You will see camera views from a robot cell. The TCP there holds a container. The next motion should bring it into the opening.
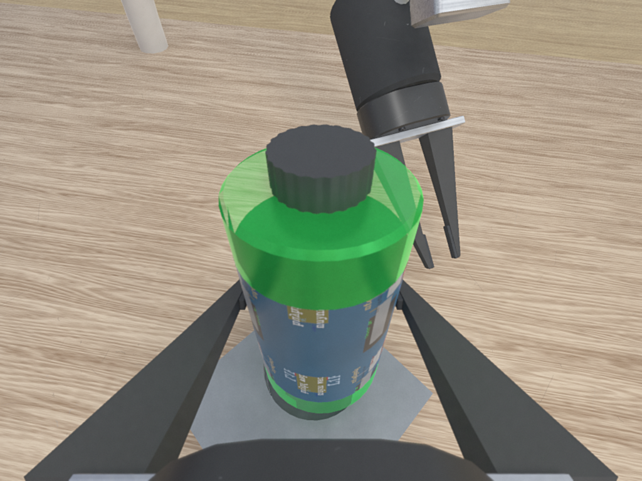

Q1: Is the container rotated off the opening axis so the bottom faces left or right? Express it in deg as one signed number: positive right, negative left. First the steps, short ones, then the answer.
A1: Bottom at [321, 353]
50 mm back along its center line: [321, 305]
If it were straight, that would be at [323, 323]
The difference has a component of 2.5 px left
At about 2.12 px/mm, that's 2.5 / 2.12 = 1.2 mm
Its rear end leans asin(1.2 / 50) = 1° that way, so its bottom points right
So: 1
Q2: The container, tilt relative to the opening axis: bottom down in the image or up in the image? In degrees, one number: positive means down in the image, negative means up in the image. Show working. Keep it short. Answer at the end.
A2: Bottom at [321, 353]
50 mm back along its center line: [321, 305]
If it were straight, that would be at [323, 323]
The difference has a component of 18.3 px up in the image
At about 2.01 px/mm, that's 18.3 / 2.01 = 9.1 mm
Its rear end leans asin(9.1 / 50) = 10° that way, so its bottom points down in the image
So: 10
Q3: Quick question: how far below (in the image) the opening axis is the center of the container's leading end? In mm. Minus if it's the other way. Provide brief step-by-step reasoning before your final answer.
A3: Bottom at [321, 353], opening at [314, 362]
Gap along the axis ≈ 39.1 mm
Pushed straight in, it lands at [319, 369]
Its miss has a component of 7.0 px down in the image
Scale that way ≈ 1.5 px/mm
Offset = 7.0 / 1.5 = 4.7 mm
So: 4.7
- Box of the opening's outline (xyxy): [263, 314, 364, 420]
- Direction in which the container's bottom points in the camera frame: [0.00, 0.72, 0.70]
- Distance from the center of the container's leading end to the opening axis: 6.1 mm
